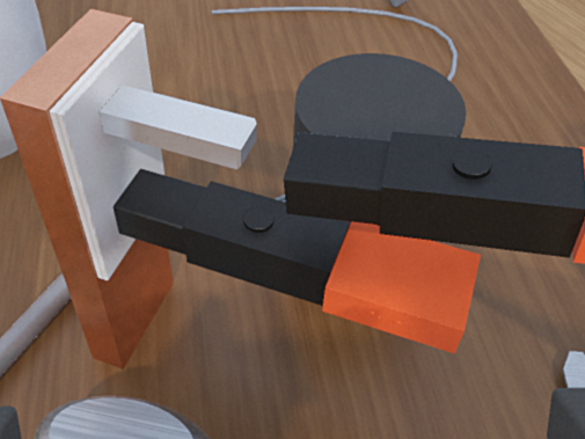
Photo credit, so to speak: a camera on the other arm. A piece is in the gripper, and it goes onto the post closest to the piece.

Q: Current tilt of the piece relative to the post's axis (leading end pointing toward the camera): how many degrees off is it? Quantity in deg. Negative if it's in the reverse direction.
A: +1
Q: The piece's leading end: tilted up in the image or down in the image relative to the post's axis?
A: down
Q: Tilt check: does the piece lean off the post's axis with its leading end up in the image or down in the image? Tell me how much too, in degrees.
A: down, 9°
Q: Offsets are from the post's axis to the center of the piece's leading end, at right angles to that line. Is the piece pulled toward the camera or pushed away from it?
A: pushed
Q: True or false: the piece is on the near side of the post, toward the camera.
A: False
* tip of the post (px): (248, 144)
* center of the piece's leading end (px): (292, 172)
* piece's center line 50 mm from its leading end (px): (495, 194)
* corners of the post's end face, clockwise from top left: (256, 123), (256, 140), (241, 165), (240, 149)
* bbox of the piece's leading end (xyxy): [282, 130, 301, 215]
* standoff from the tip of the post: 12.1 mm
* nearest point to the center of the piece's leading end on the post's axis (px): (293, 156)
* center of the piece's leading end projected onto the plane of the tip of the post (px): (248, 160)
